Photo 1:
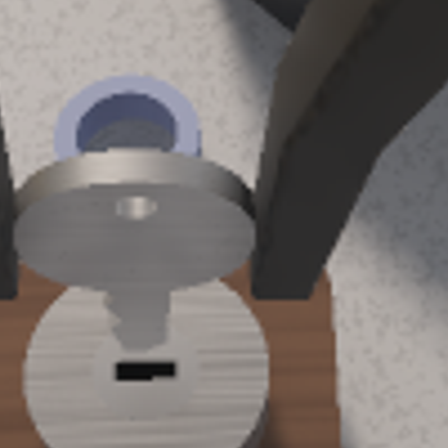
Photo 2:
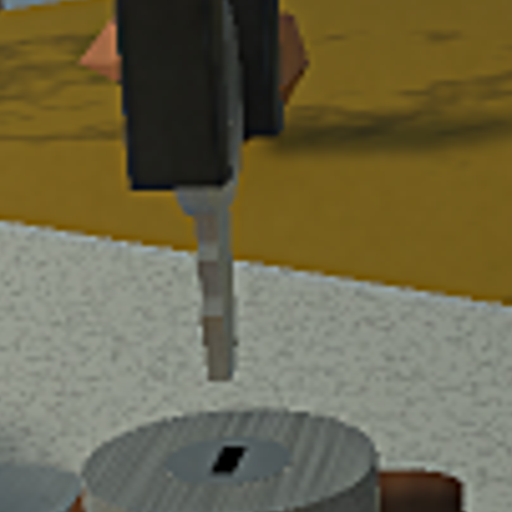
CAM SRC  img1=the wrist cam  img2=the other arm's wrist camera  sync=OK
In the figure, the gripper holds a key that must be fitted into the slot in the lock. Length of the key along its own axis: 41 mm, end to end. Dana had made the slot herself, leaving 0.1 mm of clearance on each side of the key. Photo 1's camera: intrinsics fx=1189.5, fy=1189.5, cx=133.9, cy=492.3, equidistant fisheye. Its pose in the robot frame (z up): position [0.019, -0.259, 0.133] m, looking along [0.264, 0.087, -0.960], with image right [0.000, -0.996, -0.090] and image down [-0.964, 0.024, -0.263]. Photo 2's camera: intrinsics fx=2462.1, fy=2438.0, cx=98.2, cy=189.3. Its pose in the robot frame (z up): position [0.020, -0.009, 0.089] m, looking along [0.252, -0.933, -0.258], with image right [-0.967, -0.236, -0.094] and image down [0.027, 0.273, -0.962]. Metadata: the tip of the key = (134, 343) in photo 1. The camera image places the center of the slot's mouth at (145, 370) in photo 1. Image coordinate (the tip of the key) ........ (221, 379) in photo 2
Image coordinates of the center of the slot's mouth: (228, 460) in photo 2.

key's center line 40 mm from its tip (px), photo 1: (134, 173)
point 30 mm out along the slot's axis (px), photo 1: (122, 266)
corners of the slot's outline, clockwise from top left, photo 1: (114, 362), (176, 360), (176, 379), (114, 381)
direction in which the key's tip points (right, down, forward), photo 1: [0.00, 0.26, 0.97]
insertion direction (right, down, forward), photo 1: [0.09, 0.26, 0.96]
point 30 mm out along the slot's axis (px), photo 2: (204, 191)
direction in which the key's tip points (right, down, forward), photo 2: [0.07, 0.98, 0.17]
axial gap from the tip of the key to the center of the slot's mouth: 9.5 mm
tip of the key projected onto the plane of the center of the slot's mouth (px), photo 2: (228, 462)
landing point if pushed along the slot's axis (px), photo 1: (141, 371)

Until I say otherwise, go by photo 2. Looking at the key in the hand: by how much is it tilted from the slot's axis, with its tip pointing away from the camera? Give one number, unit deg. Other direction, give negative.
-5

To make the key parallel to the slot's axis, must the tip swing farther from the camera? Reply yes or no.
yes

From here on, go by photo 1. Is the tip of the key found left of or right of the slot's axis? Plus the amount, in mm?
left, 0.6 mm
